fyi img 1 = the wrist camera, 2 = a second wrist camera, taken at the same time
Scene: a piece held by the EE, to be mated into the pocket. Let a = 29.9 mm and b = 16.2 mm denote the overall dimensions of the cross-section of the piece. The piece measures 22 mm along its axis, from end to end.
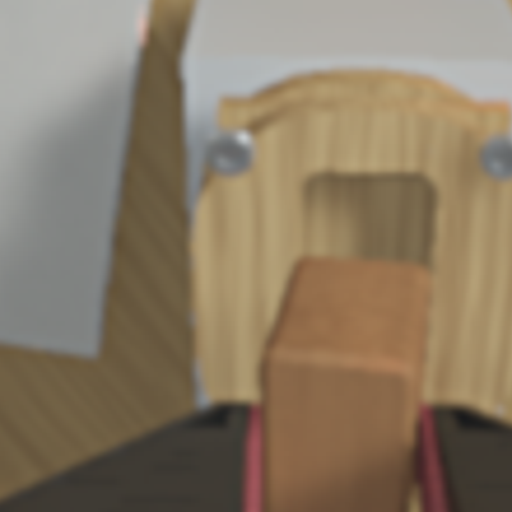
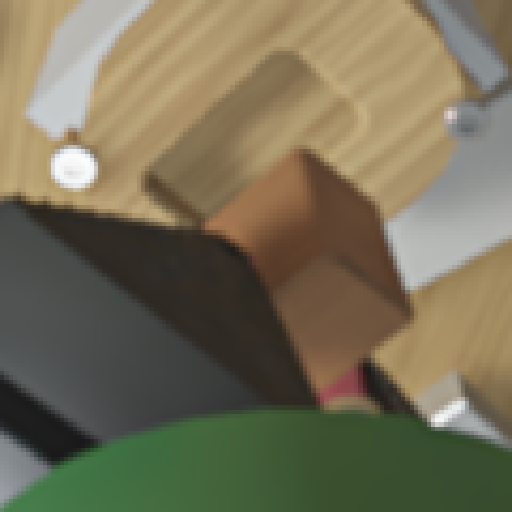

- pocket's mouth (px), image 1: (362, 281)
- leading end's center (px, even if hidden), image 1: (358, 365)
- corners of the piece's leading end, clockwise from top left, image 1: (301, 257), (425, 268), (410, 463), (298, 451)
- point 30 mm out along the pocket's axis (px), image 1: (375, 409)
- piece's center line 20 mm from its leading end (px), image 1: (336, 465)
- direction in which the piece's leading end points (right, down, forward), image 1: [0.17, -0.57, 0.80]
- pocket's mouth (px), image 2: (252, 153)
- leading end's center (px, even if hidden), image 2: (259, 242)
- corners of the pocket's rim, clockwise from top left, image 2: (138, 182), (287, 45), (370, 123), (220, 250)
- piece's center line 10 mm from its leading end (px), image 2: (270, 293)
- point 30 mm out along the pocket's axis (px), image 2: (256, 267)
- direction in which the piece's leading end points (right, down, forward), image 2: [-0.11, -0.67, 0.74]
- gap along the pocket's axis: 21.8 mm
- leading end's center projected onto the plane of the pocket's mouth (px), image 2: (256, 163)
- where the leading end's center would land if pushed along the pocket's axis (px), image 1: (351, 276)

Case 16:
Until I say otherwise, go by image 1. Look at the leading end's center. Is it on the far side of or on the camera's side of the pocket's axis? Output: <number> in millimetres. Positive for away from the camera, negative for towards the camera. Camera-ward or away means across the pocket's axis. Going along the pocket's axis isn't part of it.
-0.9

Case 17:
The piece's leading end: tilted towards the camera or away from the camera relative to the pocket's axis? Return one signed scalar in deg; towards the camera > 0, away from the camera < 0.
-1.2

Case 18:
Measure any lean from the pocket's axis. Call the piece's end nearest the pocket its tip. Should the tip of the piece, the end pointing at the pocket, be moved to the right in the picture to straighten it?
No

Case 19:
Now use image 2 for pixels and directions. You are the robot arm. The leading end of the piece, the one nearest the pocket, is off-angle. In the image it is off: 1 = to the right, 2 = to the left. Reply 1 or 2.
2
